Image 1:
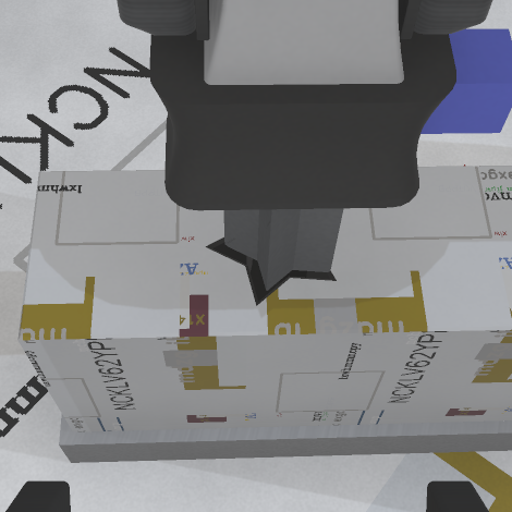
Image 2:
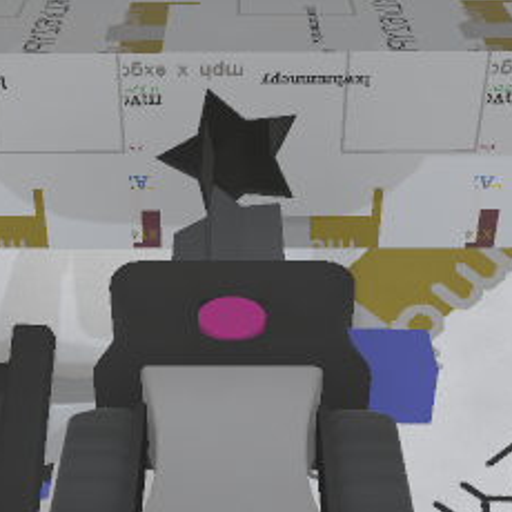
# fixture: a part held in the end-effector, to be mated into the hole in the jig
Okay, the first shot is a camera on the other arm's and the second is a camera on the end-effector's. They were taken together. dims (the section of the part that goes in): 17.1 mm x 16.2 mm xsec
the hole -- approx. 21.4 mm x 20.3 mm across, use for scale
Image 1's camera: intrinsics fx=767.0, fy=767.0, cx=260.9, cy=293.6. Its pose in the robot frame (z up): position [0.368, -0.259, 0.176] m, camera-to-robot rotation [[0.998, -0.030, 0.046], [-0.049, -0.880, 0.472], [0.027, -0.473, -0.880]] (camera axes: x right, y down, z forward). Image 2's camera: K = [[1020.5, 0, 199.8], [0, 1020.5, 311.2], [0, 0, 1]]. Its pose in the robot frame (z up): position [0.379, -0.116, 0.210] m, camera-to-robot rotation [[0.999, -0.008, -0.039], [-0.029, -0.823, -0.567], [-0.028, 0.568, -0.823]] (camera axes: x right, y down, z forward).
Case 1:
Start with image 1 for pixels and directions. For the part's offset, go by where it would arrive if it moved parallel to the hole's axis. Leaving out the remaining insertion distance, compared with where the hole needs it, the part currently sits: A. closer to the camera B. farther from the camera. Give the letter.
A
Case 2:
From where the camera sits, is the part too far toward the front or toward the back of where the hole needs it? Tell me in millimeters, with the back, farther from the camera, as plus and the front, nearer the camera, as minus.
-7.0 mm
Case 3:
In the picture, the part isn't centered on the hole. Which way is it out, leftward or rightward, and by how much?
Rightward, 0.9 mm
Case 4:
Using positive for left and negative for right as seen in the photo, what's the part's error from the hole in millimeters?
-0.9 mm
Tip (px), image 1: (281, 245)
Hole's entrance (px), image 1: (276, 245)
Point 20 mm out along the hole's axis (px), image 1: (281, 176)
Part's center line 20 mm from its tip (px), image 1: (288, 167)
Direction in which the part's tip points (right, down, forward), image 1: [-0.03, 0.47, 0.88]
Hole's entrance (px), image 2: (232, 157)
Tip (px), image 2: (232, 231)
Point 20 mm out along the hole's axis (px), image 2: (231, 219)
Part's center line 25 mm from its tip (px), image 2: (231, 325)
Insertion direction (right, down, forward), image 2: [0.03, -0.57, 0.82]
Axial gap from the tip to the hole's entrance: 11.3 mm
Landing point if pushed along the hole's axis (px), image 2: (232, 196)
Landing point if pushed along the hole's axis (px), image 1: (278, 280)
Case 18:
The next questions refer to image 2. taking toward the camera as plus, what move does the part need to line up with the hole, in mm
+7.0 mm
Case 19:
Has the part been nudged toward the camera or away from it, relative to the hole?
Away from it
